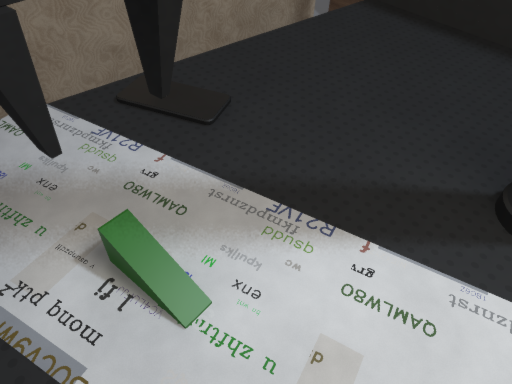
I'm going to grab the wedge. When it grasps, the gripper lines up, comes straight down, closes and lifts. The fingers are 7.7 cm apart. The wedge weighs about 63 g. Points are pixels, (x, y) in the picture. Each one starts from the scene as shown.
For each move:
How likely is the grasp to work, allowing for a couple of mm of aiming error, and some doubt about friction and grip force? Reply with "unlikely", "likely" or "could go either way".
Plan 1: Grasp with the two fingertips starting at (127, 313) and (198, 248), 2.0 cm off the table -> could go either way
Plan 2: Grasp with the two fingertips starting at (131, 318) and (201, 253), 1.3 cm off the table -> likely
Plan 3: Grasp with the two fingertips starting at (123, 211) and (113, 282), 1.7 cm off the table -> unlikely
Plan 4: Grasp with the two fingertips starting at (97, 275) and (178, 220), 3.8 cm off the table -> unlikely
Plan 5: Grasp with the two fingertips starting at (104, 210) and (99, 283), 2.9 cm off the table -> unlikely
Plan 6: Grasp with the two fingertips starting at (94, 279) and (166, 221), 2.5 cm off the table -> likely
